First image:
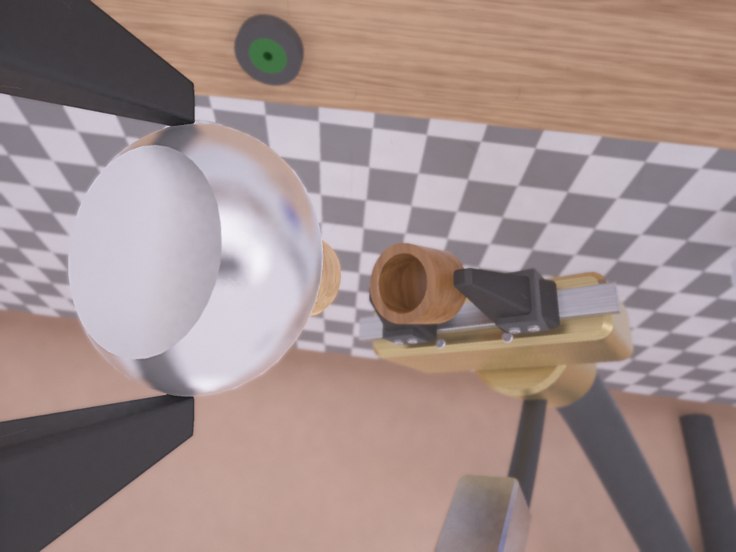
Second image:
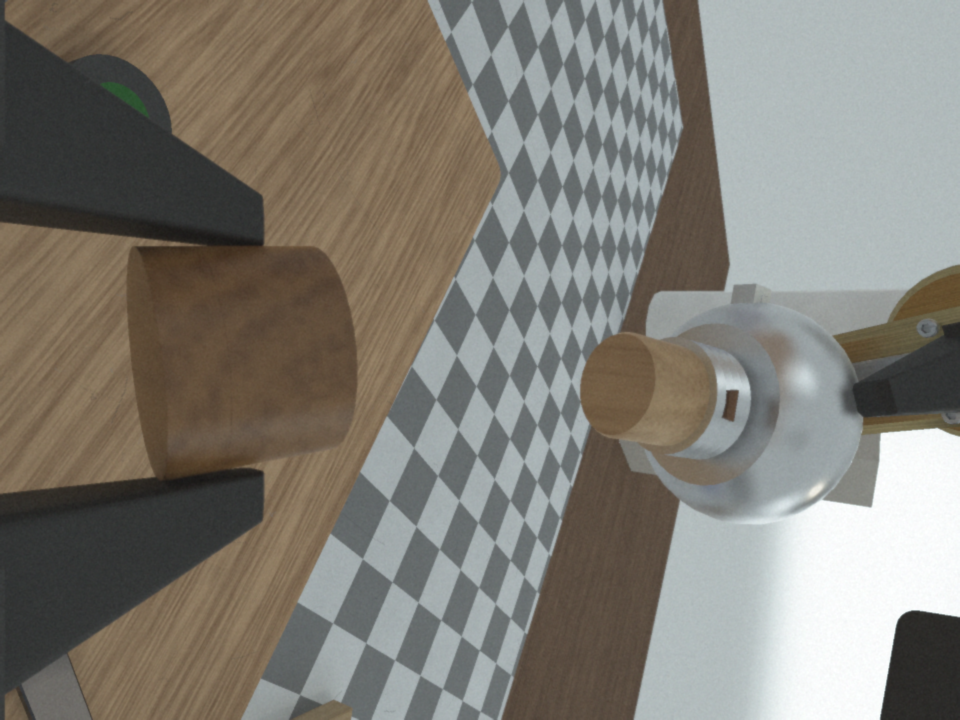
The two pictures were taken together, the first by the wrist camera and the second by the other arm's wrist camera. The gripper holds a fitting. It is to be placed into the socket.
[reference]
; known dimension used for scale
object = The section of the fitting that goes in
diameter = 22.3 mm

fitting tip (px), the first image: (307, 276)
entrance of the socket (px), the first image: (401, 283)
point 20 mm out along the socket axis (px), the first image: (367, 279)
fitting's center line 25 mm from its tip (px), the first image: (250, 267)
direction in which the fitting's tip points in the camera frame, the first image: [0.43, 0.08, 0.90]
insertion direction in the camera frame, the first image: [0.66, 0.07, 0.75]
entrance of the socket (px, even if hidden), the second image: (315, 348)
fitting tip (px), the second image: (615, 383)
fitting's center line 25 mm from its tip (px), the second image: (694, 401)
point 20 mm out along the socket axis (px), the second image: (425, 338)
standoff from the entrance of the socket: 61 mm
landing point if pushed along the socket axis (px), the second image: (332, 432)
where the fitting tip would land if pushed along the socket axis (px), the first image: (429, 287)
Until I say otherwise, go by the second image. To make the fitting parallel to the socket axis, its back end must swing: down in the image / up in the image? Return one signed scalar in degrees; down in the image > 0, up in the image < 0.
-16
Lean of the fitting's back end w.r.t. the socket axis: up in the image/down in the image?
down
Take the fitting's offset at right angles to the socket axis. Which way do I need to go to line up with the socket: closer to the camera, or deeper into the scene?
Deeper into the scene.
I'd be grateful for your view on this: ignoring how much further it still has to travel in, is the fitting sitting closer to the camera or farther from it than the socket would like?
closer
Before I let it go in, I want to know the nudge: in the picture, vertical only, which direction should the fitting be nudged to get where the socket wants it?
Up
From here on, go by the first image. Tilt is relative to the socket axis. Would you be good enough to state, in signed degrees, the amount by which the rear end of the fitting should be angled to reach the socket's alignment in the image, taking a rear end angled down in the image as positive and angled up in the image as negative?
+2°
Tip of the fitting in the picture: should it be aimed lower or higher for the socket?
higher
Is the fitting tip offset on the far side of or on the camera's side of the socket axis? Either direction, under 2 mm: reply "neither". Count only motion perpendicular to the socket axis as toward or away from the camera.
camera's side
